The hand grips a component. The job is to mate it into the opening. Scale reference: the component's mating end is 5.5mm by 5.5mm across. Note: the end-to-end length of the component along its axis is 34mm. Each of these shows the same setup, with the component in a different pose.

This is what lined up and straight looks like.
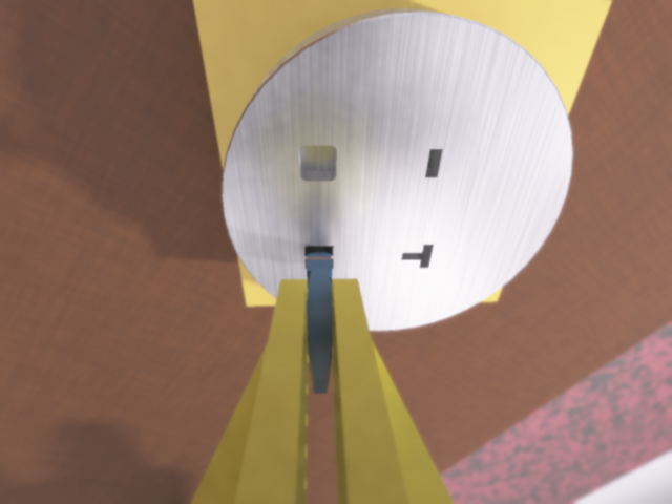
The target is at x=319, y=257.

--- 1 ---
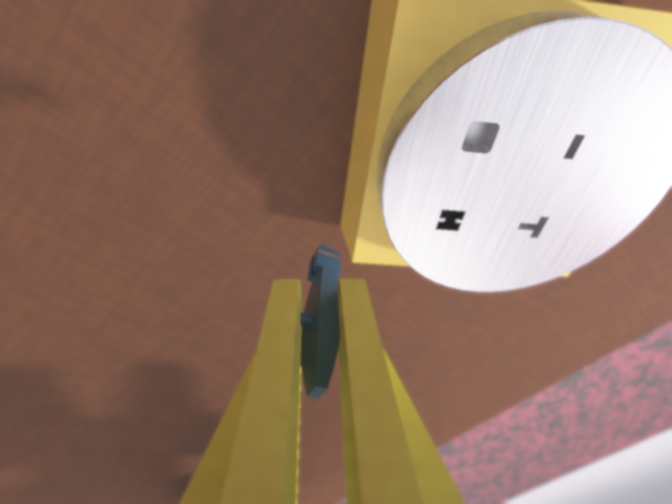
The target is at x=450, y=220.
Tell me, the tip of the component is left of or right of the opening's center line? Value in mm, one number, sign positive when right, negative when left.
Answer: -32.2
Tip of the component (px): x=325, y=250
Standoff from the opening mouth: 15.9 mm

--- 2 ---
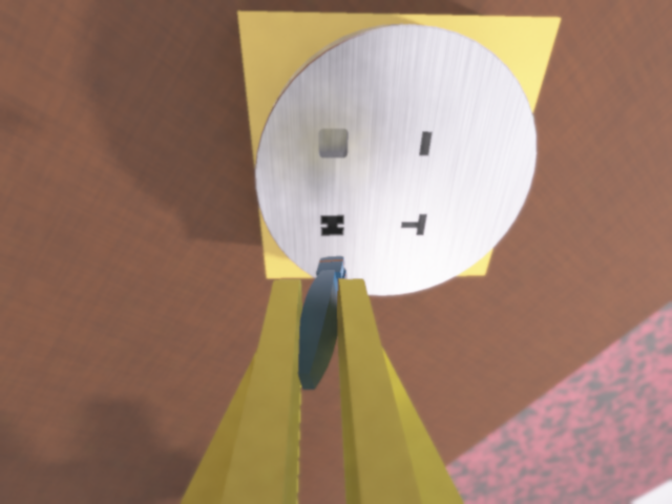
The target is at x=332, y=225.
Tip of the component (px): x=335, y=261
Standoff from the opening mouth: 20.0 mm

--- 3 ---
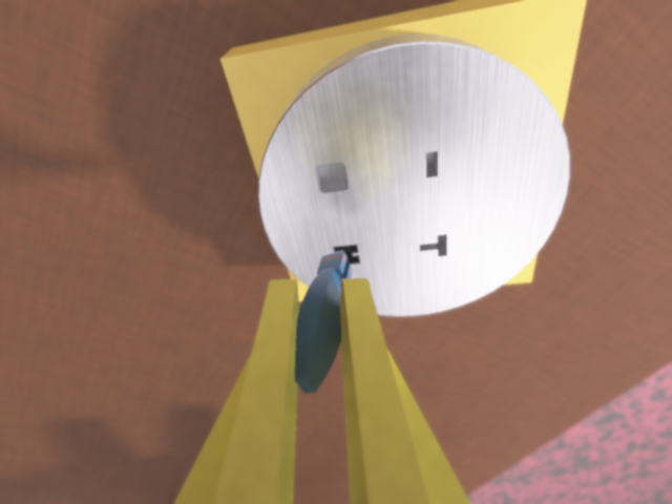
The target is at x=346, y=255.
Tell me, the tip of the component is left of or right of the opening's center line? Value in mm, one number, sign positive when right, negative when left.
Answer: -1.9
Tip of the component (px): x=339, y=256
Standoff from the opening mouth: 12.2 mm

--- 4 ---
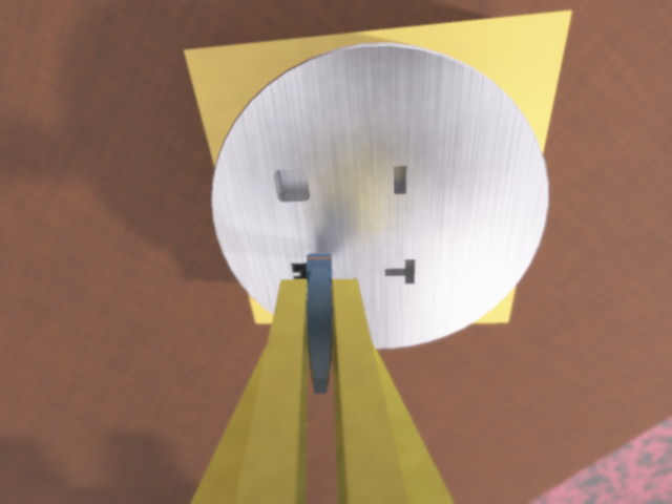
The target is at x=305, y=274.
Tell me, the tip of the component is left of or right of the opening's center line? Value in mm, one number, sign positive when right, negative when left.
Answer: 2.1
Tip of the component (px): x=319, y=257
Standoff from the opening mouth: 2.1 mm
